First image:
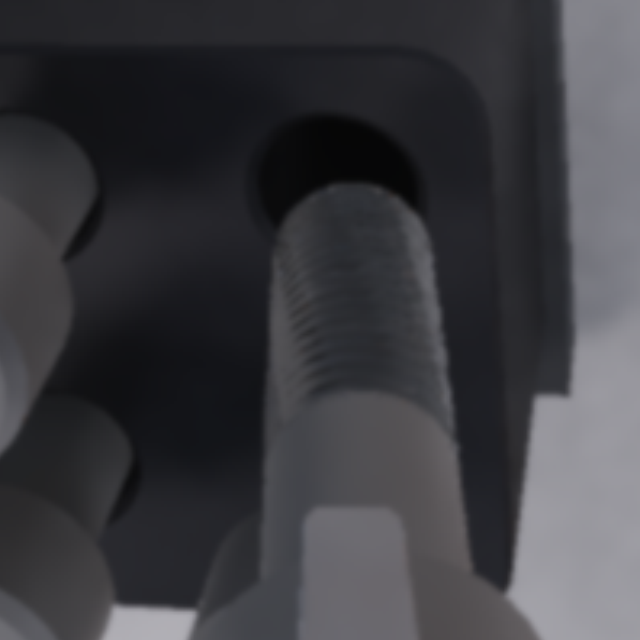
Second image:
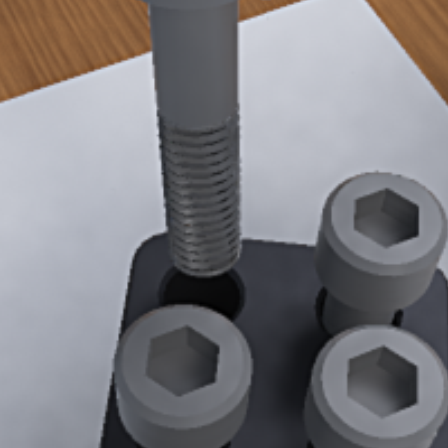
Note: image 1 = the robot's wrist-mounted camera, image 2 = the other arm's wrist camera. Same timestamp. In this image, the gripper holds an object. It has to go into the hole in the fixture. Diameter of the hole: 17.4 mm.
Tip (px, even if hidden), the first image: x=351, y=253
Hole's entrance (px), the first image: x=335, y=195
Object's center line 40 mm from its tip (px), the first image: x=361, y=479
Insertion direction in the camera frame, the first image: [0.18, -0.35, 0.92]
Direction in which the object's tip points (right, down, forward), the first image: [0.00, -0.27, 0.96]
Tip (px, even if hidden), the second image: x=205, y=252
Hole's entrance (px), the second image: x=202, y=293
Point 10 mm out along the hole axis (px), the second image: x=202, y=270
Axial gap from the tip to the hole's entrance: 11.5 mm
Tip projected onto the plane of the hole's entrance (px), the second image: x=204, y=280
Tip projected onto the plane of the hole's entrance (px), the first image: x=369, y=196
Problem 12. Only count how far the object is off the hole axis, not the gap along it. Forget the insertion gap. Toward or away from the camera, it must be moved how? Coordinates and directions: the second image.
Toward the camera
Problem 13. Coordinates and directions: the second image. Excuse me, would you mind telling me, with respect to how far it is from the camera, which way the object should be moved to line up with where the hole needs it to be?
Nearer the camera
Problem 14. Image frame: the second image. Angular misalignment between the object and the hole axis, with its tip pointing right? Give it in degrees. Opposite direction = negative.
3
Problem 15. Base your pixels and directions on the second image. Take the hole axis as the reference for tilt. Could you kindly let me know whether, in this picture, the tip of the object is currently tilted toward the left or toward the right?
The tip is tilted toward the right.
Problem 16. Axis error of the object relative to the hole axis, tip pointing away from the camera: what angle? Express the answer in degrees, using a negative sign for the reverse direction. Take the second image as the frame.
-11
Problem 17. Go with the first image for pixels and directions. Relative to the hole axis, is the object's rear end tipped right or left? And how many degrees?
Right, 9°
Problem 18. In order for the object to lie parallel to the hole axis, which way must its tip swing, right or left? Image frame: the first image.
Right
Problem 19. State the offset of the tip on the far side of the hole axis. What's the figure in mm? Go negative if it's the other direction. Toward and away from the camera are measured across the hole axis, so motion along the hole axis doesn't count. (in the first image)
-1.2
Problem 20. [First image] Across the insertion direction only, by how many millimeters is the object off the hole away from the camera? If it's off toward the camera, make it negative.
-1.2 mm
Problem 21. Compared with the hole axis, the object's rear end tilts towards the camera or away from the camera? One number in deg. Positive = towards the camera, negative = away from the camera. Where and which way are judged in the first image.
8
